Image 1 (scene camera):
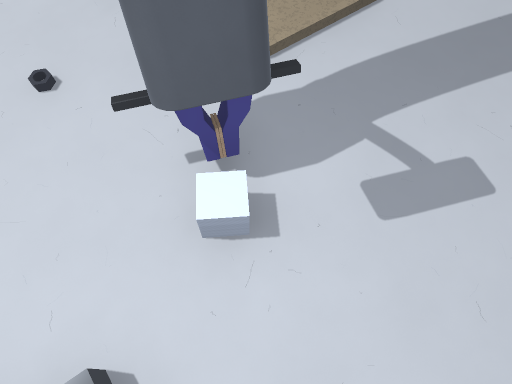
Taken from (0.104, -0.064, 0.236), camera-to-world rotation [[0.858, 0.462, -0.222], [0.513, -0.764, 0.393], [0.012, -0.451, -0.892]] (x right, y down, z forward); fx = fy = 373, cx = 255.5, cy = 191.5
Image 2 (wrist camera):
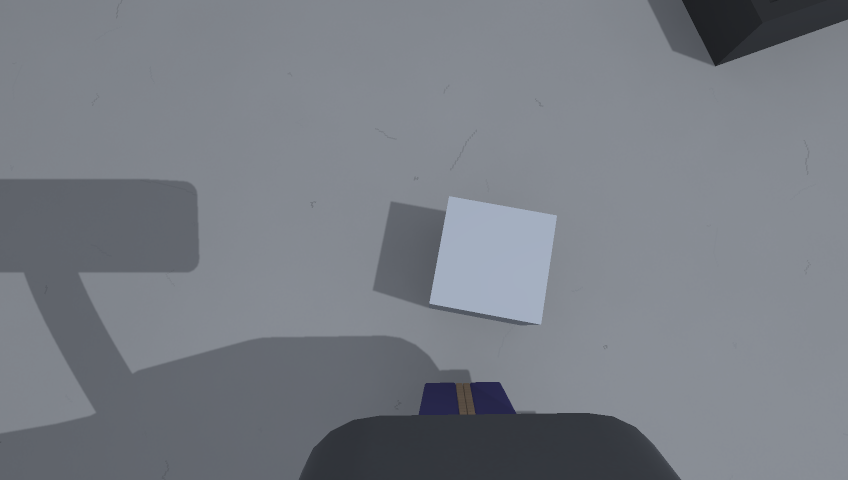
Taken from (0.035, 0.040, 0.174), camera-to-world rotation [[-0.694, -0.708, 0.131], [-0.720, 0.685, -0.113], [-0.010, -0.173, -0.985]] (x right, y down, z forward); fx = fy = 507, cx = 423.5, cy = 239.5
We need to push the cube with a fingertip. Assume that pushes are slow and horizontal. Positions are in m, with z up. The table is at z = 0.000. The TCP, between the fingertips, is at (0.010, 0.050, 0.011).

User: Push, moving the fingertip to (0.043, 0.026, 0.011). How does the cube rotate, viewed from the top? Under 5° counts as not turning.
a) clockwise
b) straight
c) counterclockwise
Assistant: a
